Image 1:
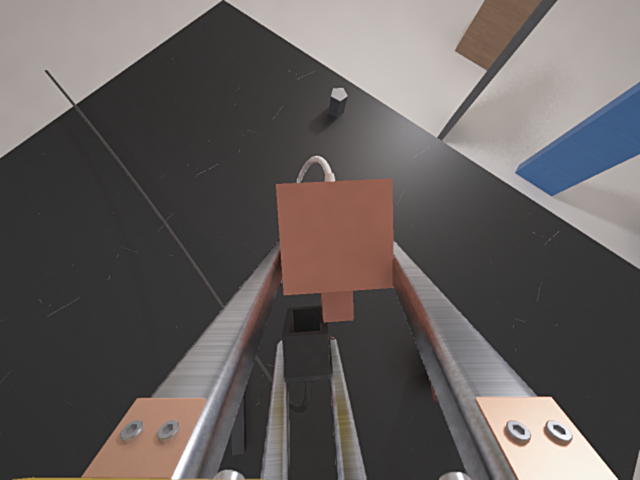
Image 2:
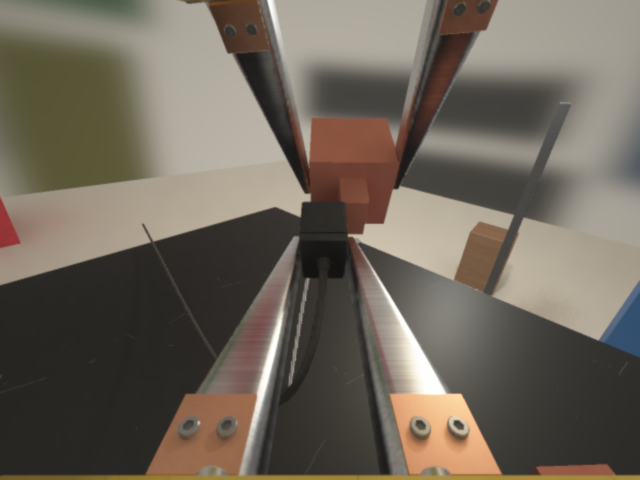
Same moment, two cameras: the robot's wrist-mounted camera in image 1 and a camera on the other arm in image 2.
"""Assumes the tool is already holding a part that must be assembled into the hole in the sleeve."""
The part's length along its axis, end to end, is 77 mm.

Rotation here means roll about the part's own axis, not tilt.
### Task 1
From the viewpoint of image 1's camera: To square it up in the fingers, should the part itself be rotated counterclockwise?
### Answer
no

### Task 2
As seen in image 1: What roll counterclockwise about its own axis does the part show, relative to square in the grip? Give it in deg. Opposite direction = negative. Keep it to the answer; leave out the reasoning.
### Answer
5

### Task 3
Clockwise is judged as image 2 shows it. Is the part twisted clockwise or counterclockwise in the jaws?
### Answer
clockwise

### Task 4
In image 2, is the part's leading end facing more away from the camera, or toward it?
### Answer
toward

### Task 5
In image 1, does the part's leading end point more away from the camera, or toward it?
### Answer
away
